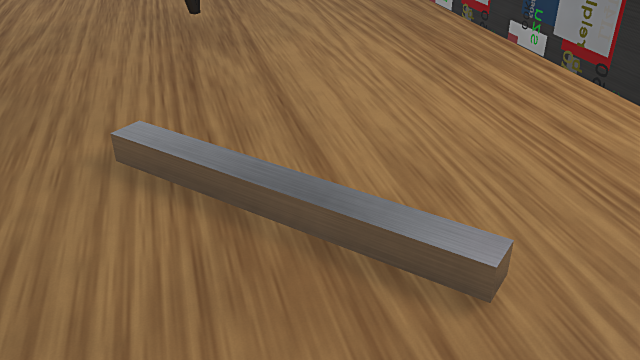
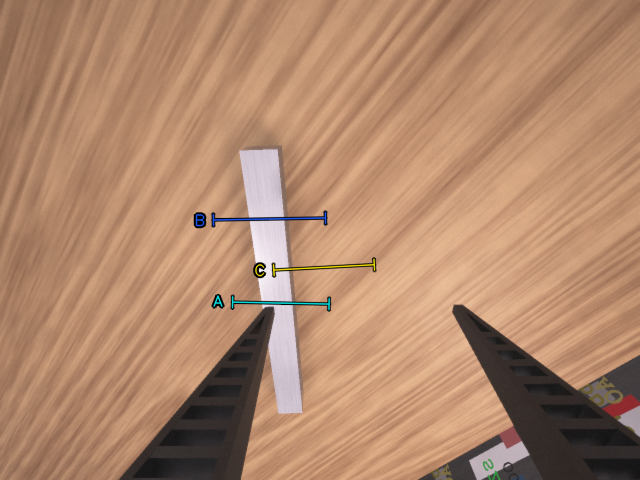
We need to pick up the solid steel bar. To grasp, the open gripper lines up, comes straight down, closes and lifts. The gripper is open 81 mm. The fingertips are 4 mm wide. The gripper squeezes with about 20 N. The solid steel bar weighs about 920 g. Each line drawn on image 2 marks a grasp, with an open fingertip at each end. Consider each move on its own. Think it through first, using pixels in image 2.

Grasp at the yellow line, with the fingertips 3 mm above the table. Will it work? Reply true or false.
Open fingertips: (273, 270) and (374, 264)
Way in: a finger hits the solid steel bar at (270, 283).
Answer: false

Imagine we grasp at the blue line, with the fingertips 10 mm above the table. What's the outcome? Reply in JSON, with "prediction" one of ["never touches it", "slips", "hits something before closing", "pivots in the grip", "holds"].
Open fingertips: (213, 219) and (325, 217)
Way in: clear.
The fingers overlap it by 10 mm from their tips.
Width at the pads: 23 mm
Once gripped, the pads press on it head-on.
Weight: about 920 g
Center of mass: (279, 304), 76 mm horizontally from the middle of where it's gripped
That's more twist than the pads can resist.
Answer: {"prediction": "pivots in the grip"}
